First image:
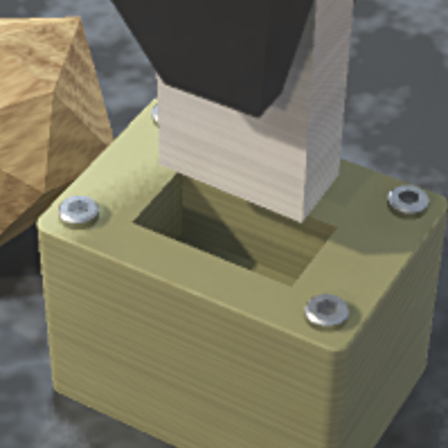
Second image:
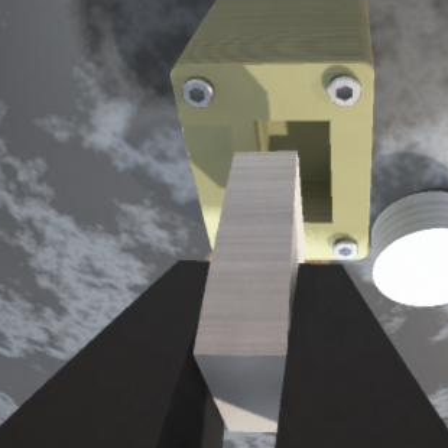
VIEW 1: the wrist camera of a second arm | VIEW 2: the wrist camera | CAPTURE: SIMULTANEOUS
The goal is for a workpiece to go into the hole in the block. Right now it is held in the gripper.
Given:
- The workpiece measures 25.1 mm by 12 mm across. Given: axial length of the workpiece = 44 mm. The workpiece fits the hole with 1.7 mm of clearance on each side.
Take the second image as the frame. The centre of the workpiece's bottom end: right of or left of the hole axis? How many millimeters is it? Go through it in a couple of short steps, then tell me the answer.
Tip at [271, 202], hole at [295, 175]
Gap along the axis ≈ 8.3 mm
Pushed straight in, it lands at [276, 175]
Its miss has a component of 19.3 px left
Scale that way ≈ 4.66 px/mm
Offset = 19.3 / 4.66 = 4.1 mm
Final answer: left, 4.1 mm

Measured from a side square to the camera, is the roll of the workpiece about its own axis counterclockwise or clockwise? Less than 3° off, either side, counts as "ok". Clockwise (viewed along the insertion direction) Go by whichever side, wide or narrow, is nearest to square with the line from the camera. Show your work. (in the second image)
Across its tip, its midline runs from [242, 202] to [301, 201]
Square to the camera, that would run from [242, 198] to [301, 205]
So it's rolled about 10° counterclockwise
Final answer: counterclockwise

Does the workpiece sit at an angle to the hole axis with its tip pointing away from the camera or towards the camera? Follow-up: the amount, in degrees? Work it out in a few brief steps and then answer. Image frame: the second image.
If it were straight, the workpiece would be seen about 43° from end-on
It's seen about 42° from end-on
Its rear end leans 43 - 42 = 1° towards the camera, so its tip points away from the camera
Final answer: away, 1°

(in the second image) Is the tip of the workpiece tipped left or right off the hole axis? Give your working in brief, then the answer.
Tip at [271, 202]
30 mm back along its center line: [259, 324]
If it were straight, that would be at [252, 327]
The difference has a component of 6.6 px right
At about 6.21 px/mm, that's 6.6 / 6.21 = 1.1 mm
Its rear end leans asin(1.1 / 30) = 2° that way, so its tip points left
Final answer: left

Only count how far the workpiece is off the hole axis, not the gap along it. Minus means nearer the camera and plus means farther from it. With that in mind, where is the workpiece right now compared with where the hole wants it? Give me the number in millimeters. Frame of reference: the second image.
+0.8 mm
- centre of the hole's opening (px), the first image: [234, 225]
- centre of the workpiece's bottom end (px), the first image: [248, 169]
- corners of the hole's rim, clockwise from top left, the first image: [181, 167], [337, 227], [291, 287], [131, 222]
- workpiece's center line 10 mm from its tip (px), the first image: [249, 121]
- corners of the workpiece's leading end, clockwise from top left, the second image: [234, 152], [297, 150], [304, 244], [250, 245]
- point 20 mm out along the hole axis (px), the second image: [287, 245]
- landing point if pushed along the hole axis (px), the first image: [247, 209]

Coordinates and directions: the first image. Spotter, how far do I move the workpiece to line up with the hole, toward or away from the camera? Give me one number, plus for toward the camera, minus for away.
+3.7 mm
